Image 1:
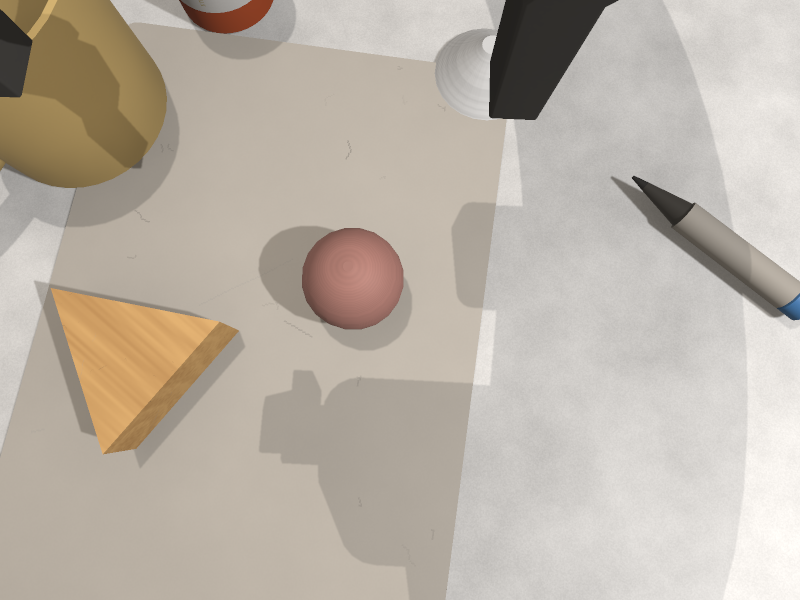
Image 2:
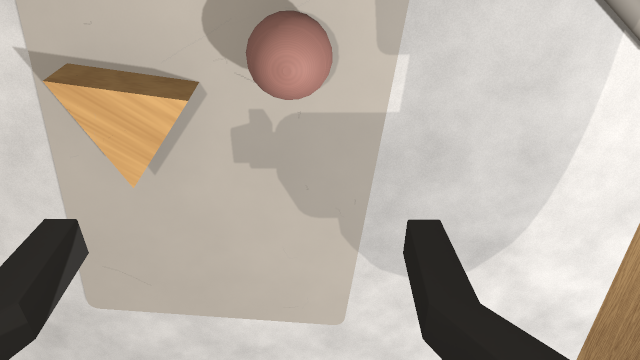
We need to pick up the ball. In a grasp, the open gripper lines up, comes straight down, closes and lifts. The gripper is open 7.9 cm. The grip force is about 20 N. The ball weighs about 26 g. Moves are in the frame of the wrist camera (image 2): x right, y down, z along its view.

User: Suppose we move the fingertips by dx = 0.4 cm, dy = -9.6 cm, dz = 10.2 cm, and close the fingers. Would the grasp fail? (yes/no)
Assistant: yes

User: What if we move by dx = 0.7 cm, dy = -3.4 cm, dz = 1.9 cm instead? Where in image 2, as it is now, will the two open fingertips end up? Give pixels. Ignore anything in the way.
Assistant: (142, 110) and (418, 111)
